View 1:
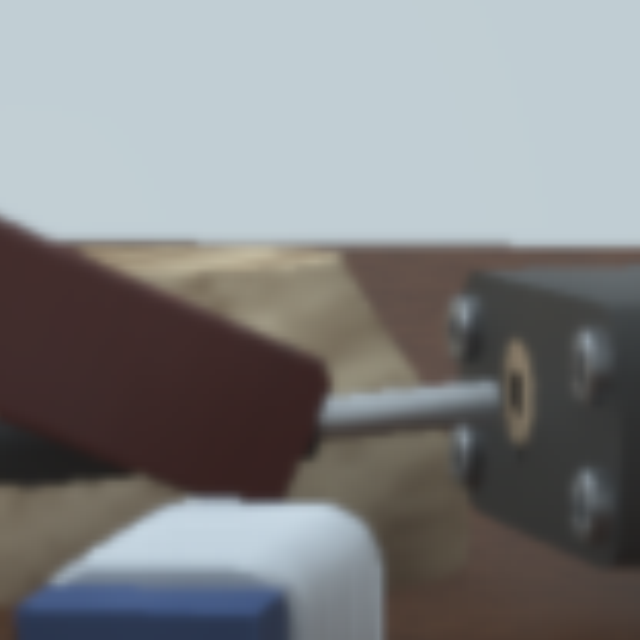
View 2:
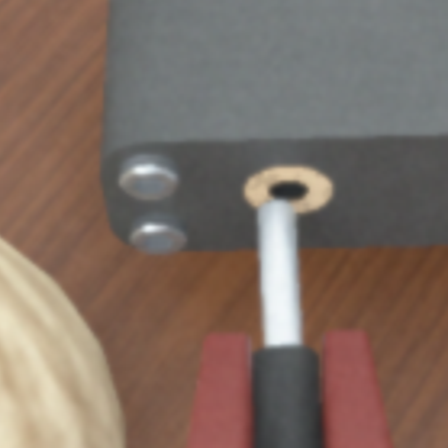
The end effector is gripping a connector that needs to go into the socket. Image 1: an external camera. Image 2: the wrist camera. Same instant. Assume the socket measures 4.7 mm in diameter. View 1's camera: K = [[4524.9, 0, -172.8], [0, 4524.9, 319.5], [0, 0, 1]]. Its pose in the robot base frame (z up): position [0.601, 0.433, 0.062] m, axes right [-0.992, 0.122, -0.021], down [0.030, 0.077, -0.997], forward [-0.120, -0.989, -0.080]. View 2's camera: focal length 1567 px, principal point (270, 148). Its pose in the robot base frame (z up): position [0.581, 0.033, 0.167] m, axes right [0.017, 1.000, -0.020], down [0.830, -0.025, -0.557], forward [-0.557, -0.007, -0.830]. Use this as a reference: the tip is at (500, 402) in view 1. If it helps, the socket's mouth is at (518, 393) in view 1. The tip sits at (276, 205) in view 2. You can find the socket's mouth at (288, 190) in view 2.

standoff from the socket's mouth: 0.0012 m

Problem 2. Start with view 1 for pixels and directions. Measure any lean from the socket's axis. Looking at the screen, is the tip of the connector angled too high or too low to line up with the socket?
Too high
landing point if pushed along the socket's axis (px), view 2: (275, 195)
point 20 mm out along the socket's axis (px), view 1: (302, 400)

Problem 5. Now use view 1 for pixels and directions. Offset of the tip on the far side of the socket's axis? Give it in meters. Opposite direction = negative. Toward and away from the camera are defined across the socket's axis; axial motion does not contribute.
+0.0015

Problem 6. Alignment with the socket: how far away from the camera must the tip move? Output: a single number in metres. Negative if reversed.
-0.0015
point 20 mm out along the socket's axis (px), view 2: (293, 355)
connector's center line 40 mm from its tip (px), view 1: (72, 444)
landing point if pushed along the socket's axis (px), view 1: (513, 402)

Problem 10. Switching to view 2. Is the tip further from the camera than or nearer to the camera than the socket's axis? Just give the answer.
further
